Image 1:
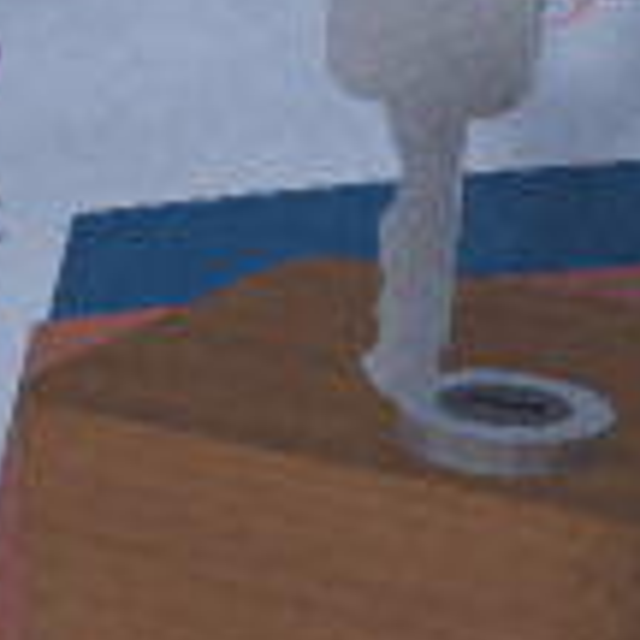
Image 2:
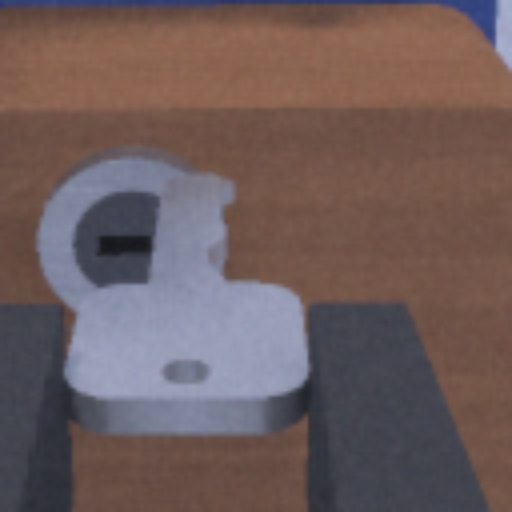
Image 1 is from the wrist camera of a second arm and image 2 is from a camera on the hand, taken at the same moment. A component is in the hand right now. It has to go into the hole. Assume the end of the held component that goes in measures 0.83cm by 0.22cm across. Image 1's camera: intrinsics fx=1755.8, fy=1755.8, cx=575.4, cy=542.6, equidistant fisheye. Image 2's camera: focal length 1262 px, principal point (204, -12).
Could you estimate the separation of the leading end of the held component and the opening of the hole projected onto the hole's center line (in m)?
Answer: 0.0020
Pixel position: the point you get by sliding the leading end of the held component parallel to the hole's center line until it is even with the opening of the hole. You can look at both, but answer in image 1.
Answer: (398, 414)
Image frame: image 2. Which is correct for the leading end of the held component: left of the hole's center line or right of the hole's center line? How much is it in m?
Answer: 0.0077 m right
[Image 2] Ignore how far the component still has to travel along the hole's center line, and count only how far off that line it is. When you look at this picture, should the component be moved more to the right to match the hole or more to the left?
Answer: left
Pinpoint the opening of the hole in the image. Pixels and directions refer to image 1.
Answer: (504, 404)
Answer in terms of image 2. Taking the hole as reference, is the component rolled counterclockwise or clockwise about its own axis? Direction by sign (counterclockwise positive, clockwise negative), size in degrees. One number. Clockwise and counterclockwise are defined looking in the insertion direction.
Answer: 1
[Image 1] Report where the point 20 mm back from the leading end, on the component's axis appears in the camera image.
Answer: (416, 201)
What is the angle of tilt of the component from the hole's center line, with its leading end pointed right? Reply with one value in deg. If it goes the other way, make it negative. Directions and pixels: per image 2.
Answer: 2
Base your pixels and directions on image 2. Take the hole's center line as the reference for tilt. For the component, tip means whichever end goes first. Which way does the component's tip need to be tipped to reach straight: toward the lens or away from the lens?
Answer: Toward the lens, by 3°.
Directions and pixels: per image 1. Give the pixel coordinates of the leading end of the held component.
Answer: (399, 395)
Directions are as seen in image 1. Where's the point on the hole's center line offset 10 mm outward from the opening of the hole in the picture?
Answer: (512, 310)
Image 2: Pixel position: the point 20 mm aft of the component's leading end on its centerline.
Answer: (194, 255)
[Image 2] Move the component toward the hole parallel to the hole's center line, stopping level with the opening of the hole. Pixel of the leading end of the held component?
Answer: (199, 174)
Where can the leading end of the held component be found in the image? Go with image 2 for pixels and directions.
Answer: (199, 181)
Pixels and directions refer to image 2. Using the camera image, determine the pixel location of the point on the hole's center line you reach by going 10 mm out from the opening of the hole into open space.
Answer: (129, 287)
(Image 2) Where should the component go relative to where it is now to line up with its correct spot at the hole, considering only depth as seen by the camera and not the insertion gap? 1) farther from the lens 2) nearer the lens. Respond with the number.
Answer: 1
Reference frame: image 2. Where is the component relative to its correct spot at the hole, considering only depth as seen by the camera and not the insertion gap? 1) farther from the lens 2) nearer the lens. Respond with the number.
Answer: 2
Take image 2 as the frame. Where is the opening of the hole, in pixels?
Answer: (132, 245)
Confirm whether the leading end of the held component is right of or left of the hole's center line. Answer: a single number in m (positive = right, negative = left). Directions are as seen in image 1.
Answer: -0.0106
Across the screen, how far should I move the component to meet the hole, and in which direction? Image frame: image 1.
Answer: 10.6 mm to the right
